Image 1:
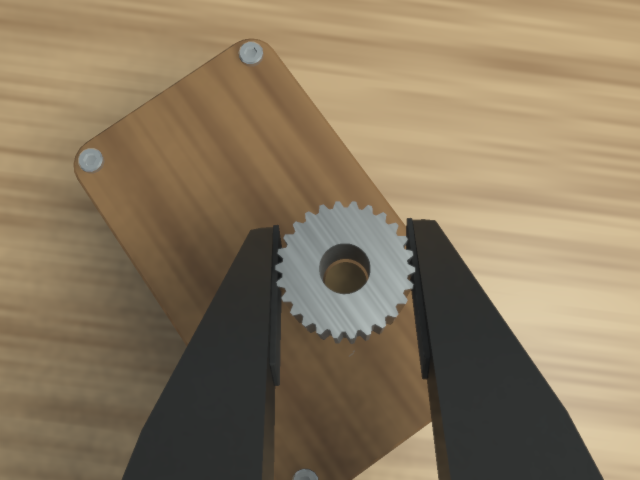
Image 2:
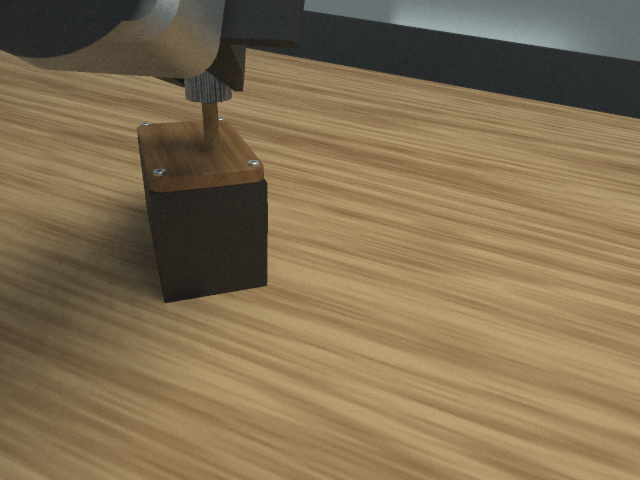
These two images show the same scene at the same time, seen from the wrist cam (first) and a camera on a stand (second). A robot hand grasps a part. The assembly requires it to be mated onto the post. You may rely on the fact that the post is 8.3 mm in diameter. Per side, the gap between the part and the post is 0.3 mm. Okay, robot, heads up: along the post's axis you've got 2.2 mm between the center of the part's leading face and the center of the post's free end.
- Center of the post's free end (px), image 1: (345, 282)
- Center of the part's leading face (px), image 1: (345, 281)
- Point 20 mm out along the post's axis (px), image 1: (344, 266)
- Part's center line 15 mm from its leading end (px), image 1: (344, 269)
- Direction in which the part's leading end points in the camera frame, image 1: [0.04, 0.19, 0.98]
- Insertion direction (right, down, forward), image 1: [0.04, 0.19, 0.98]
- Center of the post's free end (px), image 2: (209, 102)
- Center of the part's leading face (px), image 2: (209, 98)
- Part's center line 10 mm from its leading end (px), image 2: (207, 78)
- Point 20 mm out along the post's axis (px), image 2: (206, 63)
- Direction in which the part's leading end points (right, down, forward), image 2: [-0.02, 0.89, 0.45]
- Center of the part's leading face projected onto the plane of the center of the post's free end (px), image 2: (209, 102)
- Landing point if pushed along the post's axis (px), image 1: (345, 283)
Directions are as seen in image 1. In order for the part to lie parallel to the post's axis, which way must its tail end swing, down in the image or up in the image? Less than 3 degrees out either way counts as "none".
none
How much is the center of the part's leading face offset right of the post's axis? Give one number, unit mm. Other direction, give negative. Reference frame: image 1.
0
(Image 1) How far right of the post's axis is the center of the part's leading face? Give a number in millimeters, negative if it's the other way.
0
